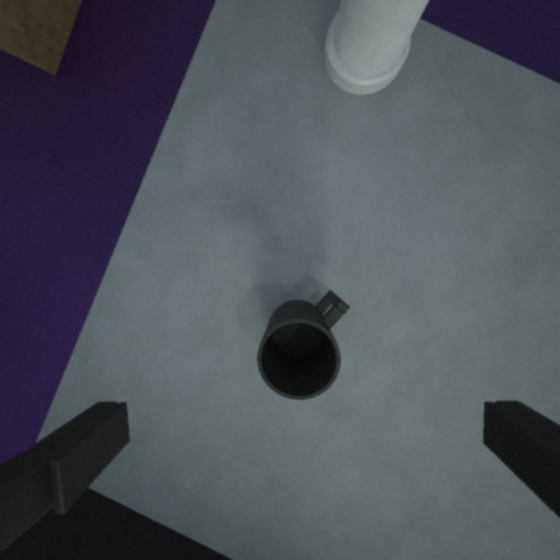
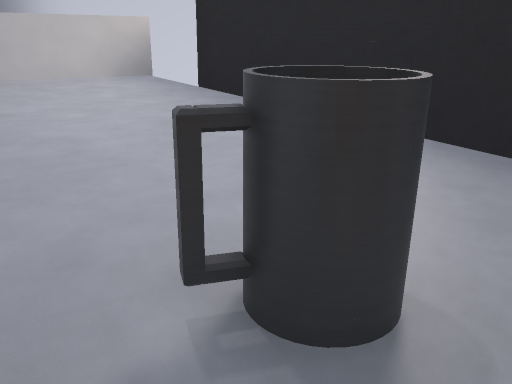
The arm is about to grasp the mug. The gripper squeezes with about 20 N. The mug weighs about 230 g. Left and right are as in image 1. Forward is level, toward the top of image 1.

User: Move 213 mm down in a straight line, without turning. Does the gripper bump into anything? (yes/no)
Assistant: no
